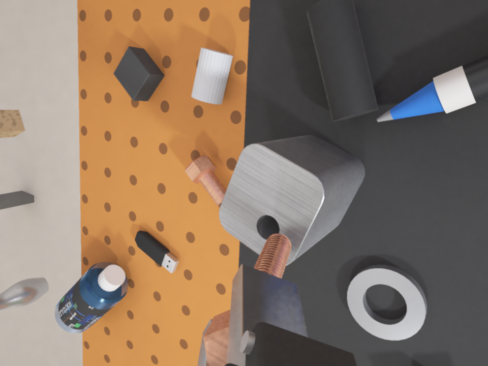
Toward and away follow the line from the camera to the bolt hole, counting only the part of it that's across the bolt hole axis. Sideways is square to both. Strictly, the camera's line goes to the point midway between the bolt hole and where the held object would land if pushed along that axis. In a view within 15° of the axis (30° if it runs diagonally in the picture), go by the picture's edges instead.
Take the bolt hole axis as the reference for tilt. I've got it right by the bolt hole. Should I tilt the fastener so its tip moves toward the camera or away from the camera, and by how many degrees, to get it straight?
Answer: Tip toward the camera, 7°

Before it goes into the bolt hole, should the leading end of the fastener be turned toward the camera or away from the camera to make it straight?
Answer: toward

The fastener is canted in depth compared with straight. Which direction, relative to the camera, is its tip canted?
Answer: Away from the camera

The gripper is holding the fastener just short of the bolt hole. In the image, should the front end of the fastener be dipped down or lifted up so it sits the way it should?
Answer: down

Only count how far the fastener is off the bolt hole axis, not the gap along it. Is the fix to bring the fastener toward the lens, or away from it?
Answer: Away from the lens, 4.5 mm.

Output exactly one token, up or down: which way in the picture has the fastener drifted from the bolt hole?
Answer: down

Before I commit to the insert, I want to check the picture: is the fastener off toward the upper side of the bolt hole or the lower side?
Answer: It's off toward the lower side in the picture.
